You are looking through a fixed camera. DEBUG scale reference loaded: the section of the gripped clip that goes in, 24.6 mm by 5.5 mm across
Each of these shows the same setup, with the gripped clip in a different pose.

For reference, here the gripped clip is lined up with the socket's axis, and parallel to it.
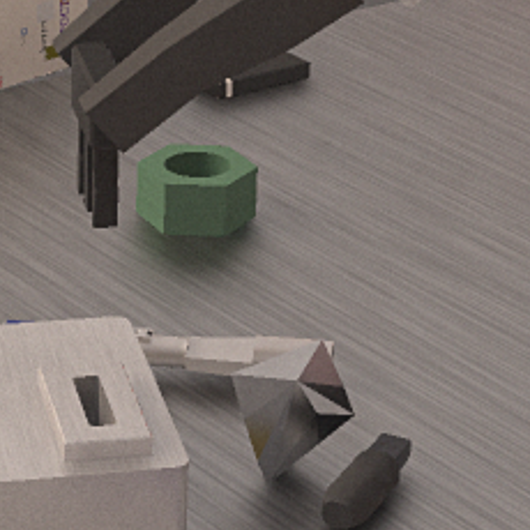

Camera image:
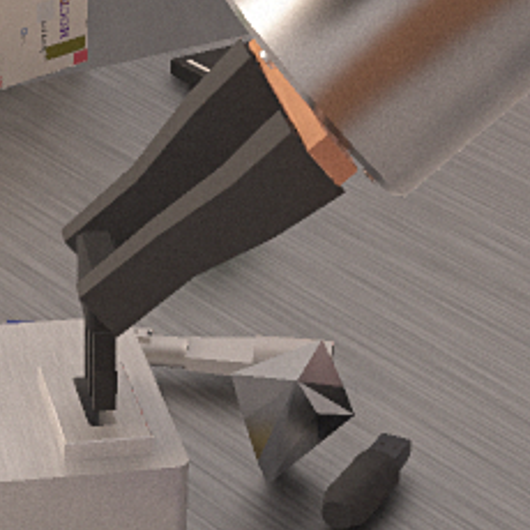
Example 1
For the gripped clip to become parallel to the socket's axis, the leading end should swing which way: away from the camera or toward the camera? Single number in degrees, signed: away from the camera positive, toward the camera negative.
4.3

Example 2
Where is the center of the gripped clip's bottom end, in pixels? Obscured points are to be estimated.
[100, 392]

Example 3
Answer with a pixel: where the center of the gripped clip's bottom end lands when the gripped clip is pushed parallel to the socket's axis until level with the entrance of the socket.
[100, 396]

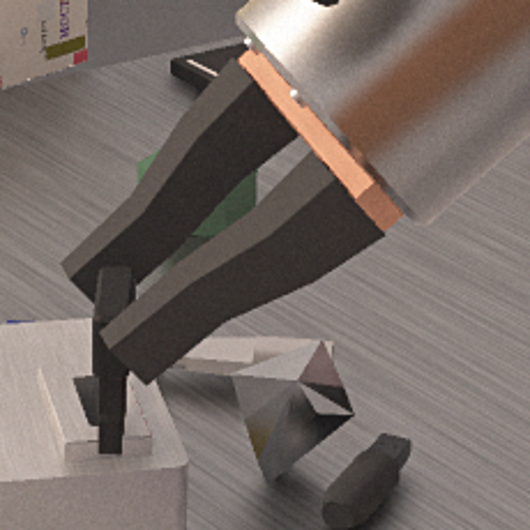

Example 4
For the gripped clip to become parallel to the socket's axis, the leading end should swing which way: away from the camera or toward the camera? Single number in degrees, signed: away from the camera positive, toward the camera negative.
0.0

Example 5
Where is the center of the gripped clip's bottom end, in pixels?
[112, 431]

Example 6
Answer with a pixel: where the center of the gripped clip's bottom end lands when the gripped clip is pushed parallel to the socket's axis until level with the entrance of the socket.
[112, 433]

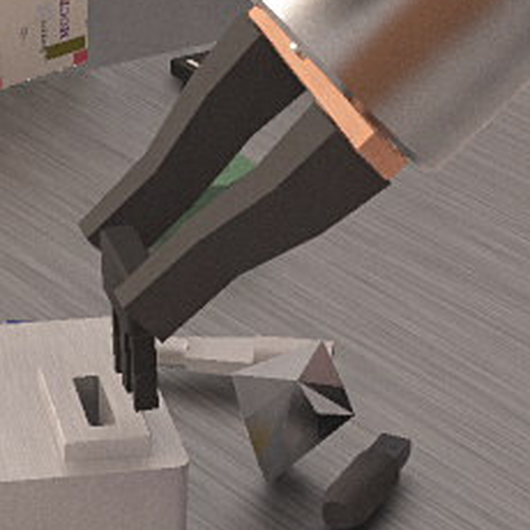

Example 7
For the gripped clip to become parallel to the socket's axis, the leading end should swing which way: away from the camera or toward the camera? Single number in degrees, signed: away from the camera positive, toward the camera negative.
-1.2

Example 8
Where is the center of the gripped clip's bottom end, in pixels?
[136, 388]

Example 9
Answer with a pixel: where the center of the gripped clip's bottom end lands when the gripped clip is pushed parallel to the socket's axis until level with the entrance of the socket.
[135, 418]

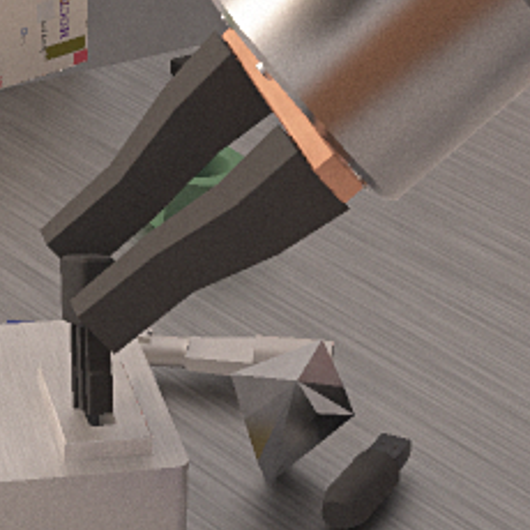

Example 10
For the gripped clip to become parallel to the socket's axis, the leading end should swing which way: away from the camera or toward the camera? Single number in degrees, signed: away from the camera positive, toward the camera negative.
22.8

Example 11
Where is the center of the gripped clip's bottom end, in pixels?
[92, 410]

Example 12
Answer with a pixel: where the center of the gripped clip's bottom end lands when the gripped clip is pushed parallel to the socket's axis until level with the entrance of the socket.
[92, 428]

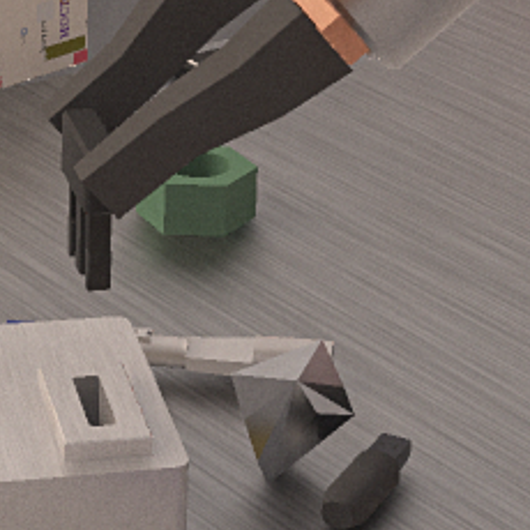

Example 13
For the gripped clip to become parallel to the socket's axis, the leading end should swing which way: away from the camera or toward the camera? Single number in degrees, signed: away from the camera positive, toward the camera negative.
0.0

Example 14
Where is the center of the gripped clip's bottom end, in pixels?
[88, 270]

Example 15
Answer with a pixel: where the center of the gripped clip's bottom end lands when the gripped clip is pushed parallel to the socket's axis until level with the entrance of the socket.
[87, 384]

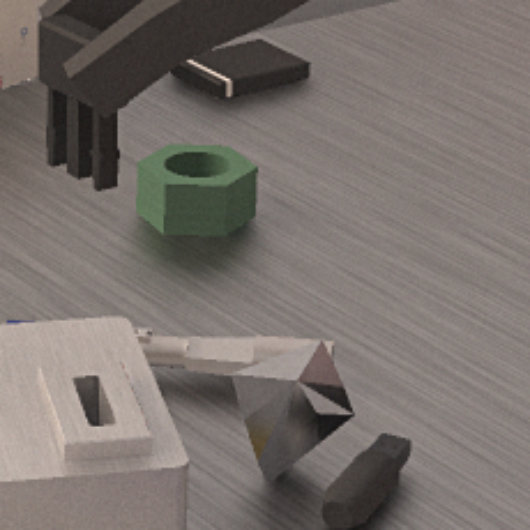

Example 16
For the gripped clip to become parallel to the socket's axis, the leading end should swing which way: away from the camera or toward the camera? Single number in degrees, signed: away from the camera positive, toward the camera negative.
2.6

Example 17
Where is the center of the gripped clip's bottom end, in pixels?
[82, 175]

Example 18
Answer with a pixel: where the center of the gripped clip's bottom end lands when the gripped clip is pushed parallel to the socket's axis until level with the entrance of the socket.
[79, 367]

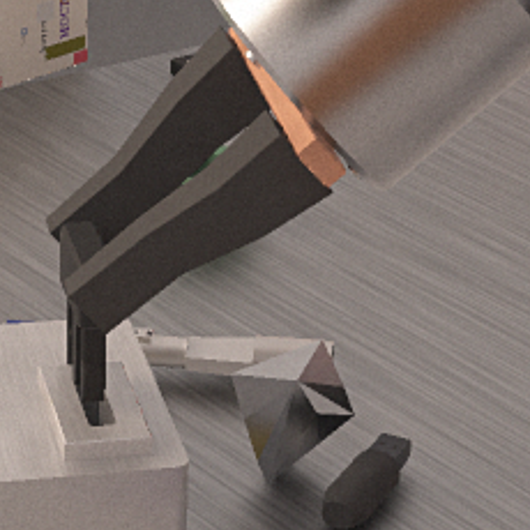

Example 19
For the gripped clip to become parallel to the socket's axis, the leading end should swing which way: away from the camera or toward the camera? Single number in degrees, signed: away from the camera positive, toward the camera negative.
0.0

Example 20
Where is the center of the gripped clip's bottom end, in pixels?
[85, 380]

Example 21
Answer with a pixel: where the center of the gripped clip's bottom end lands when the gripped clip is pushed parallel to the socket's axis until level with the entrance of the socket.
[85, 381]
